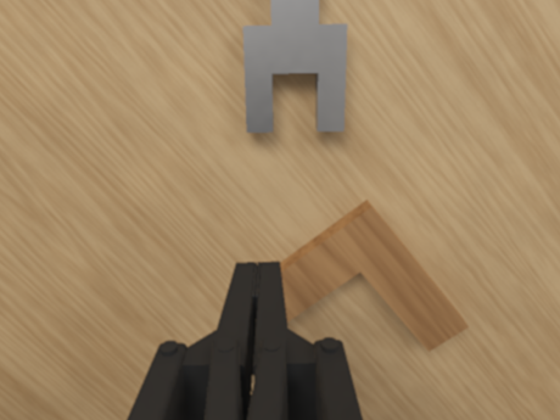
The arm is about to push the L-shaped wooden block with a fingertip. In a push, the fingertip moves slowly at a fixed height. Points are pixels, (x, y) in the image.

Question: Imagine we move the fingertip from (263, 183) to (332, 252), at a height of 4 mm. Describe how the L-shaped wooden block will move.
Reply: It slides along with almost no turn.
